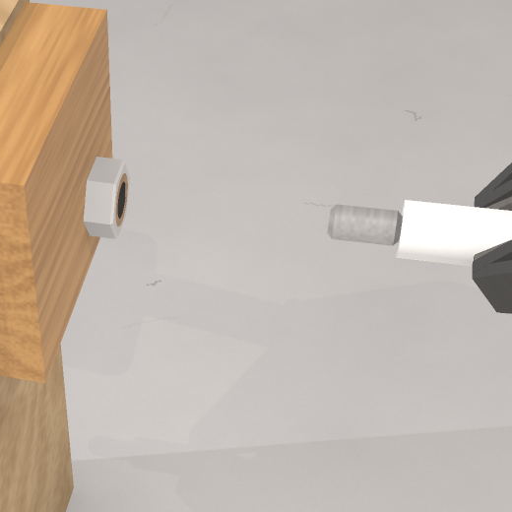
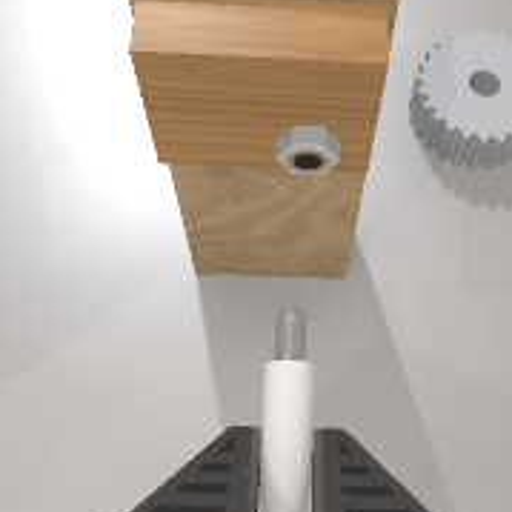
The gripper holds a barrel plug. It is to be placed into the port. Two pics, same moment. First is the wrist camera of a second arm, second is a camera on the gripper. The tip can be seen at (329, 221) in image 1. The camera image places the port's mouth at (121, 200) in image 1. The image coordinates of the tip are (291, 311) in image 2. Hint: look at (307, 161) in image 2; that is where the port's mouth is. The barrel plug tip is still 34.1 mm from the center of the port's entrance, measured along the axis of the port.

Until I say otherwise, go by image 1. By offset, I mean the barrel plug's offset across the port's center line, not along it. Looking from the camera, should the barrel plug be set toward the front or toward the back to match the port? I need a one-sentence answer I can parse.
It should be set toward the back.
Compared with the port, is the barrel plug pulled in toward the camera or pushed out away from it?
Pulled in
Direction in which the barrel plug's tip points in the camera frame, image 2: [0.01, -0.91, 0.41]
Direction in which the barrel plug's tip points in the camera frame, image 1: [-0.97, -0.14, 0.19]
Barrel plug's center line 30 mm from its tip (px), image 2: (285, 474)
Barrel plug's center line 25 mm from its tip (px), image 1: (494, 238)
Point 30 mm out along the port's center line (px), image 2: (303, 296)
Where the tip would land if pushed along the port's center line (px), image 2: (297, 154)
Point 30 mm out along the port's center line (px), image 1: (303, 222)
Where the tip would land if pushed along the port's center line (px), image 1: (118, 195)
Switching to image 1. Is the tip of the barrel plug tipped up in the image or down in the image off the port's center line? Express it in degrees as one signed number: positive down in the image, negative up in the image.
+1
